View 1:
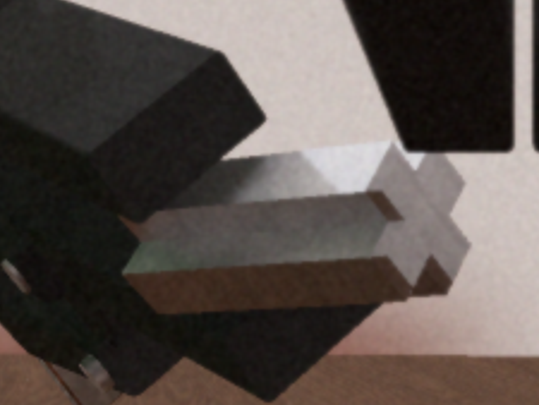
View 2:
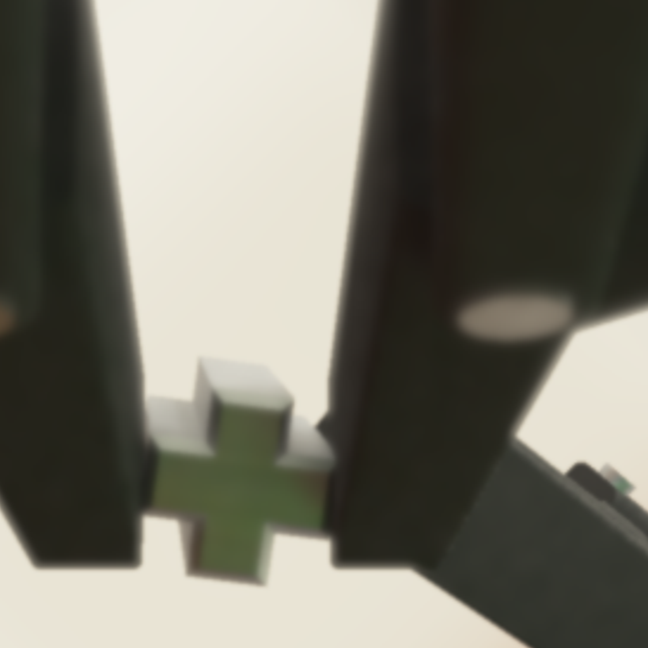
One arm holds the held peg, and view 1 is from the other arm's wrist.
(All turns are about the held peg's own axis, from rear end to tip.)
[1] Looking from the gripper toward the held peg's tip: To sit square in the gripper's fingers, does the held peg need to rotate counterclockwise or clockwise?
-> counterclockwise
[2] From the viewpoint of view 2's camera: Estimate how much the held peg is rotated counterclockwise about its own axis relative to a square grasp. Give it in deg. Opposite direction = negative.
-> -8.2
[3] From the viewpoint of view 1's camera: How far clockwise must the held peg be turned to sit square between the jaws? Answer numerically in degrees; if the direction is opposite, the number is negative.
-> 8.2
